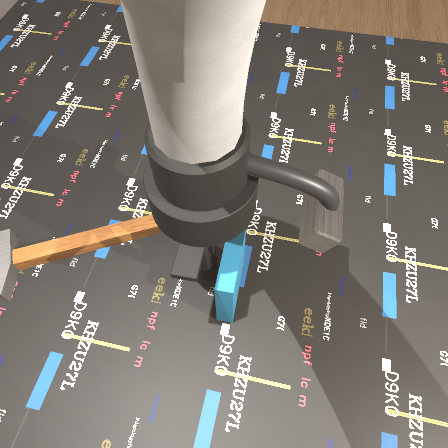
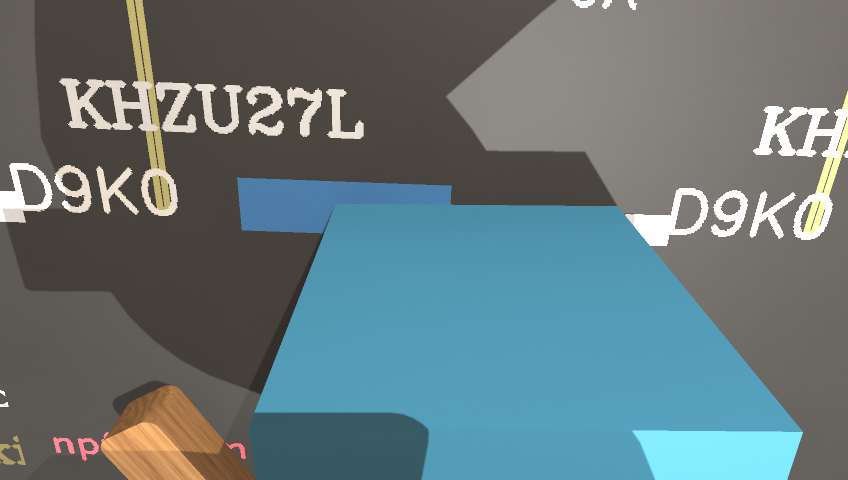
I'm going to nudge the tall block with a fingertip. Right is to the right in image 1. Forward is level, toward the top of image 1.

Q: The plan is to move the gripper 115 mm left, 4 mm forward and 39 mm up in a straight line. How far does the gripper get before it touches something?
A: All the way
